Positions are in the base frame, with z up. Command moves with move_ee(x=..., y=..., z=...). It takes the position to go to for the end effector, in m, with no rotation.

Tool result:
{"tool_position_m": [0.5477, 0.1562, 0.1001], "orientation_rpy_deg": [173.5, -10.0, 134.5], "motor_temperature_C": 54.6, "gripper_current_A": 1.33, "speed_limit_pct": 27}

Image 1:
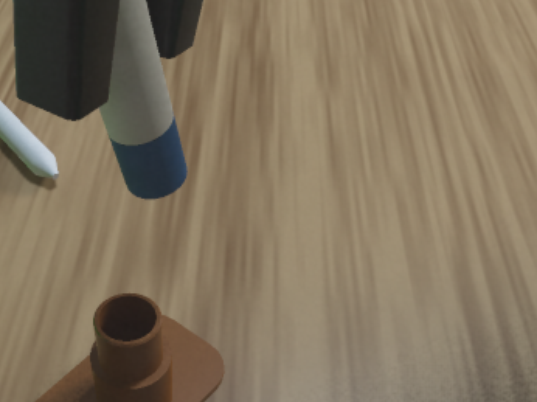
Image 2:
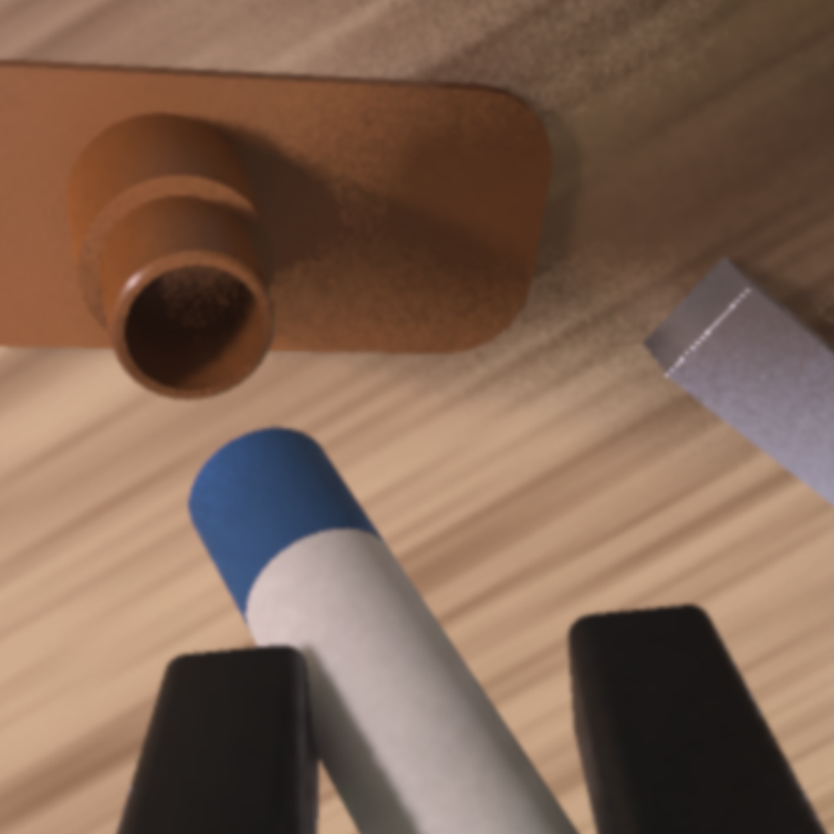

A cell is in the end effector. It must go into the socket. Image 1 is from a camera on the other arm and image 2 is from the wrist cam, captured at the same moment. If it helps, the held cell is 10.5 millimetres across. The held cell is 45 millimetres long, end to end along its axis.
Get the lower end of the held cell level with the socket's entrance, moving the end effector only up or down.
move_ee(x=0.5477, y=0.1562, z=0.0572)
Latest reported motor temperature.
54.6 C
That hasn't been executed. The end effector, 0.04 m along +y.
move_ee(x=0.5477, y=0.1962, z=0.1001)
